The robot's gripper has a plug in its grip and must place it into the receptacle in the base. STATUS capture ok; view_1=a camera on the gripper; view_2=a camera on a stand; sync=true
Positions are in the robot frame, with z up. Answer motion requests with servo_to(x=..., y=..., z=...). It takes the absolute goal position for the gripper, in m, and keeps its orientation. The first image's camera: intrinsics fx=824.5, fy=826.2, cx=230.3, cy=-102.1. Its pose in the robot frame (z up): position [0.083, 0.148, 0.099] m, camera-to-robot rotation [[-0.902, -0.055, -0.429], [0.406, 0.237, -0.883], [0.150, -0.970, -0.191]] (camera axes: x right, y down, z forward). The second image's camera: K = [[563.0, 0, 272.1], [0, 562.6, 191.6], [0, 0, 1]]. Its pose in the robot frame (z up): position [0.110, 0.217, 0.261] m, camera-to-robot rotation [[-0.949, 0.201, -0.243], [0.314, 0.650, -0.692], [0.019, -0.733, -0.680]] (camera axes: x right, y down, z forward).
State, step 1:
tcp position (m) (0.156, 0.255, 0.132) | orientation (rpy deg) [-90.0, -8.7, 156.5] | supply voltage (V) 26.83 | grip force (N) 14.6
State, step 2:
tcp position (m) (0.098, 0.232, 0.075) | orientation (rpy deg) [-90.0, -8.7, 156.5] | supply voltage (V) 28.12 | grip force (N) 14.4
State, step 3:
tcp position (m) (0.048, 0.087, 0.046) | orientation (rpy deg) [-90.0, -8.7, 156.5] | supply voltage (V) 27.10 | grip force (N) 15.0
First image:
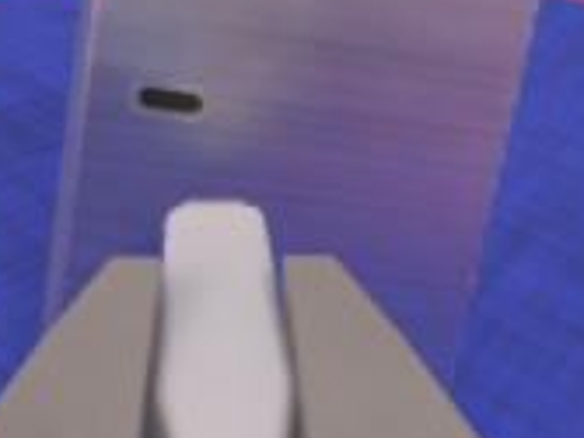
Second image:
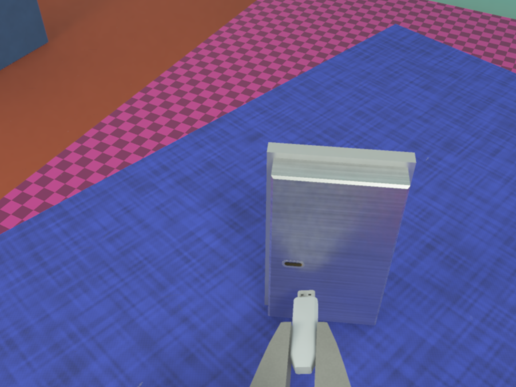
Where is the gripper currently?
(0.048, 0.087, 0.046)

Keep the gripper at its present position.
servo_to(x=0.048, y=0.087, z=0.046)

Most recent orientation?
[-90.0, -8.7, 156.5]
